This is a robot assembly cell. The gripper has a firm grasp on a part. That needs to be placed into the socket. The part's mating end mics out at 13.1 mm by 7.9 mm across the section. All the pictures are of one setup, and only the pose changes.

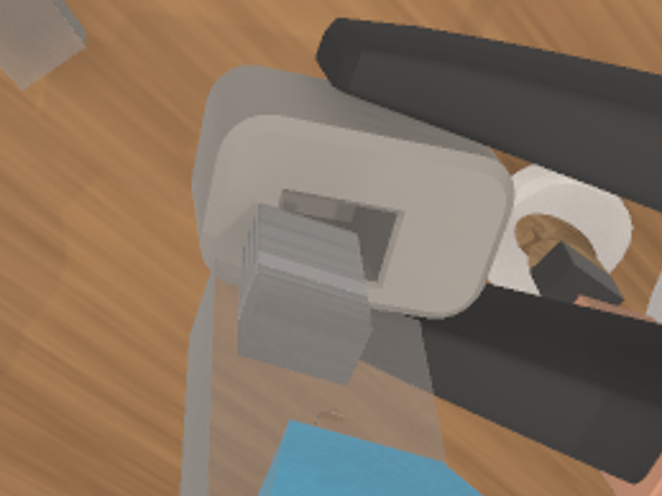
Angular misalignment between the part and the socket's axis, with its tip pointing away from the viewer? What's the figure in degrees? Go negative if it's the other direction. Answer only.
-1
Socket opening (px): (333,240)

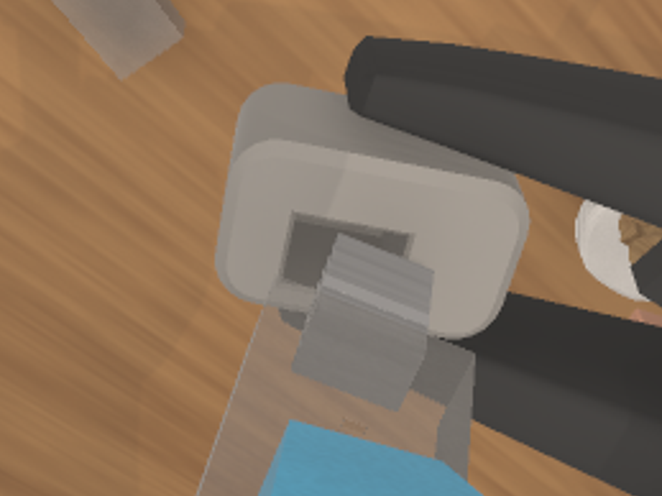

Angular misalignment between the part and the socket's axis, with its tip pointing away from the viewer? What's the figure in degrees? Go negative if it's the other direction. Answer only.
4
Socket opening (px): (344,261)

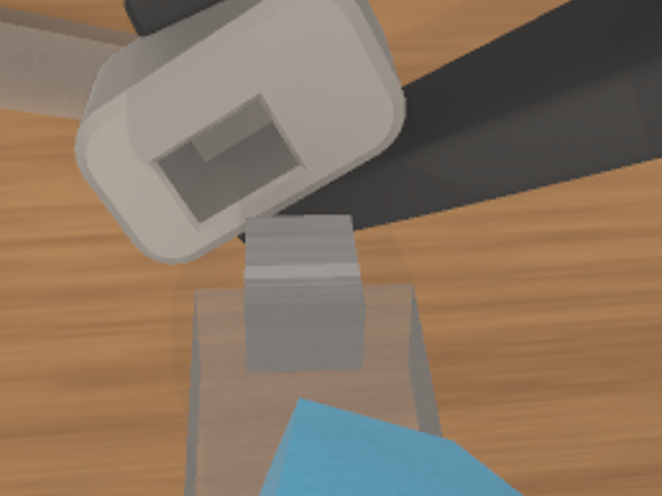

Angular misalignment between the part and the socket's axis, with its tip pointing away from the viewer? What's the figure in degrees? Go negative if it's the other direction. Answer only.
0
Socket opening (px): (227,165)

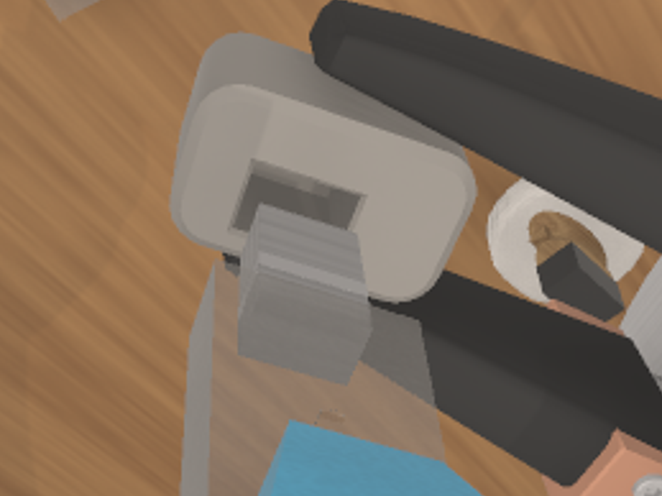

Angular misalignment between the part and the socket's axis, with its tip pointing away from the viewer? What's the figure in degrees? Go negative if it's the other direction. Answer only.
0
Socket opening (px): (296,214)

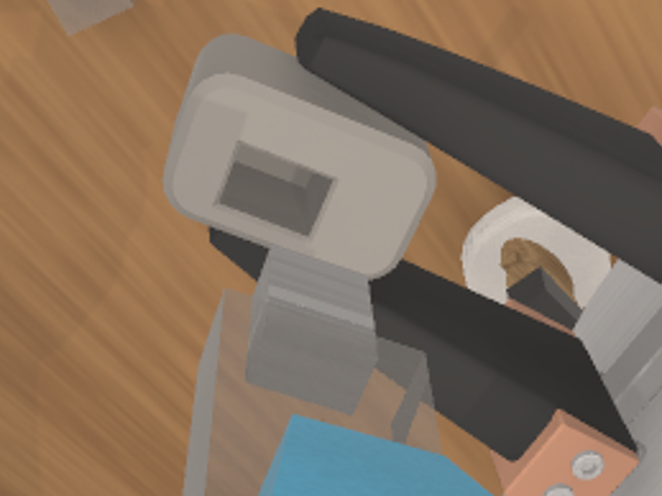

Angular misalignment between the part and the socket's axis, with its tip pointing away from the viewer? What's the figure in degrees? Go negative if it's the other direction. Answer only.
3
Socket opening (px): (275,193)
